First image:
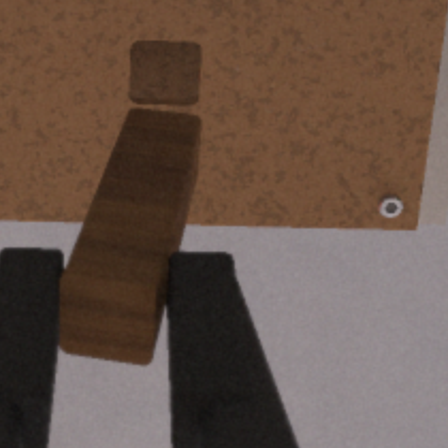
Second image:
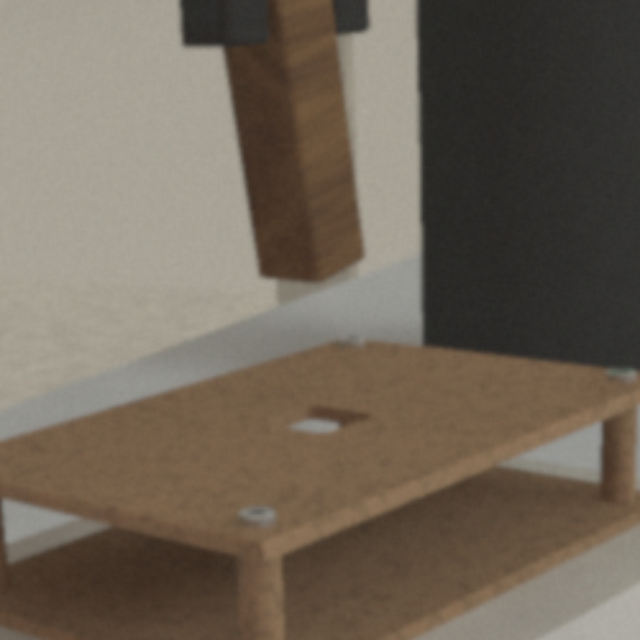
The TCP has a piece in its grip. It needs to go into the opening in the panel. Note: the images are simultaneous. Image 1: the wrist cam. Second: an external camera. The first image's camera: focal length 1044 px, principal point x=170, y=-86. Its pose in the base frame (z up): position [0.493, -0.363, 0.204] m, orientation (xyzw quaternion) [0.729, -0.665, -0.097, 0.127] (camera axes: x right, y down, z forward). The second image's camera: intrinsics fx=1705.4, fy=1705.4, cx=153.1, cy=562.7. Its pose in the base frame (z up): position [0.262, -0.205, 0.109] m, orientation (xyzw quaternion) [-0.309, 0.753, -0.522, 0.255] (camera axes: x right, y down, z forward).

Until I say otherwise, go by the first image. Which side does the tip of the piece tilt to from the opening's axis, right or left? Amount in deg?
right, 11°

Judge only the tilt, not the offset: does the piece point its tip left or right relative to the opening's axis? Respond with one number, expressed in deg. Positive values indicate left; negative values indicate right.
-11
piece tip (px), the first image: x=163, y=143
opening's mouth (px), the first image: x=165, y=73
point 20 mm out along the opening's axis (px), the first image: x=168, y=136
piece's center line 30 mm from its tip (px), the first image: x=120, y=276
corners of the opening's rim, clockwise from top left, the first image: x=130, y=39, x=202, y=42, x=198, y=105, x=128, y=103
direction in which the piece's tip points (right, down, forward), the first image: [0.16, -0.31, 0.94]
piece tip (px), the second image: x=312, y=266
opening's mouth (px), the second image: x=316, y=418
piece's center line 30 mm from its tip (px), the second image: x=278, y=36
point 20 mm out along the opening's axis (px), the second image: x=312, y=272
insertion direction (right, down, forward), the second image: [0.06, 0.94, 0.32]
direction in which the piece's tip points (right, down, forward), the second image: [0.18, 0.88, 0.45]
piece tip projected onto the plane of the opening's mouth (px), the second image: x=317, y=420
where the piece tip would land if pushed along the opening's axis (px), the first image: x=160, y=76
